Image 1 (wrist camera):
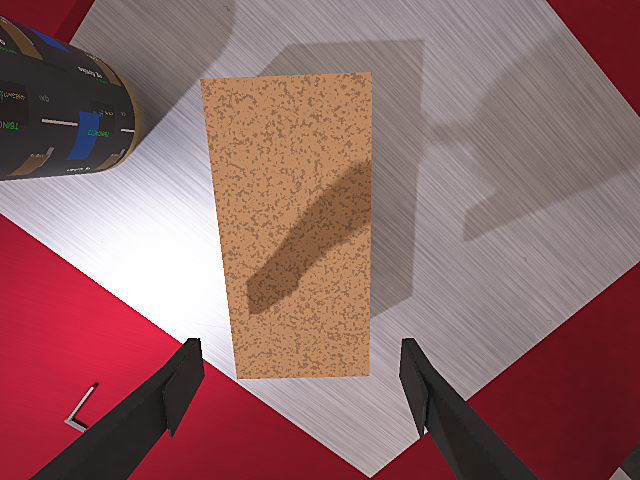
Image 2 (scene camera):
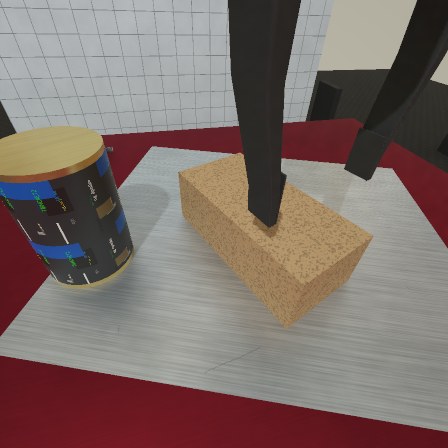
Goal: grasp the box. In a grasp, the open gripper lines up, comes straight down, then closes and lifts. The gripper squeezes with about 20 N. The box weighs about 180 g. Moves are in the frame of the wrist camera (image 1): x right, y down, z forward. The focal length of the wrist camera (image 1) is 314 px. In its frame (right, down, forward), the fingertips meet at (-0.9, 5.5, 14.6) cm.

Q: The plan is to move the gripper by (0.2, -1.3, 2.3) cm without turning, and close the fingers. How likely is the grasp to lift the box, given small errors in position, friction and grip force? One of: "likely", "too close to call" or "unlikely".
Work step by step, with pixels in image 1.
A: Open fingertips: (223, 318) and (393, 318)
Their height above the table: 6.3 cm
Way in: clear.
Between the pads: nothing. They close 0.7 cm short of it.
Answer: unlikely
